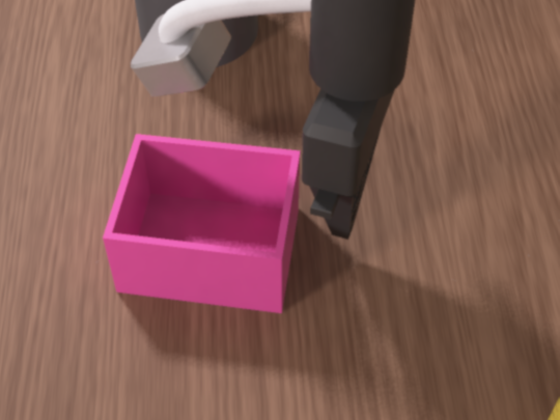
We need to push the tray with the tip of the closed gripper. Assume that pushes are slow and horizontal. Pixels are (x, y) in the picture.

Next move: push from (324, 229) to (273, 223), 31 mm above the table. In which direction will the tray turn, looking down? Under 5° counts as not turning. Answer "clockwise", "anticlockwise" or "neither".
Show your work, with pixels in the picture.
In the picture, it goes mostly left.
The center of mass is at (208, 227). Projected to the push's height, it's at (207, 217).
The push's line passes through the center of mass.
Pushing left, through the center of mass, slides it with almost no turn.
Answer: neither
